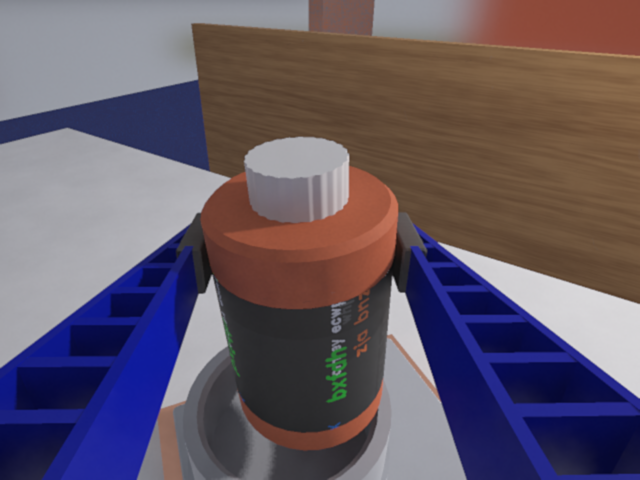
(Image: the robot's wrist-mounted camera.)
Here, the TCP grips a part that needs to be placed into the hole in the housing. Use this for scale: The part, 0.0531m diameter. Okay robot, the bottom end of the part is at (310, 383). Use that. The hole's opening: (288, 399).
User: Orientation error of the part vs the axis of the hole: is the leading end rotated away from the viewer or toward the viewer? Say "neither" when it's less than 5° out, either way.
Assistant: neither

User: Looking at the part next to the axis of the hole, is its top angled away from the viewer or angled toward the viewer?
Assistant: Toward

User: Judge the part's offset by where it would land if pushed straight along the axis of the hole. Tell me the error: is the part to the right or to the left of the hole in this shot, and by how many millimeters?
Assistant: To the right, 8.4 millimeters

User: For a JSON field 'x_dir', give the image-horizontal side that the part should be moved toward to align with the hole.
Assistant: left

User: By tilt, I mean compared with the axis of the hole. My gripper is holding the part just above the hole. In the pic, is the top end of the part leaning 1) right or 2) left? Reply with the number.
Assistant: 2

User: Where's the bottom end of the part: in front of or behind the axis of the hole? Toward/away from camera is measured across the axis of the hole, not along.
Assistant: Behind
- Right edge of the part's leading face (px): (375, 379)
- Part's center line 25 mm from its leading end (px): (307, 337)
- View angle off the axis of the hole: 37°
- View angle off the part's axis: 37°
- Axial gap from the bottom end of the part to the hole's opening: 3.7 mm
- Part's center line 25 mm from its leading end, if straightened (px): (311, 335)
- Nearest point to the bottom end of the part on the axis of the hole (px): (288, 392)
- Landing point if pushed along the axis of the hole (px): (310, 389)
